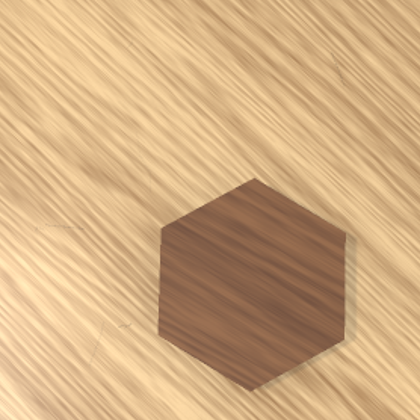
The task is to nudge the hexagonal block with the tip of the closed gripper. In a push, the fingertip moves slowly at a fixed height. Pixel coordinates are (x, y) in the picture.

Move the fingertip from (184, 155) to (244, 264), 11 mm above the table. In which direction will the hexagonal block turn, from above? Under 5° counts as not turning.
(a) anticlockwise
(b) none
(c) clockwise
b
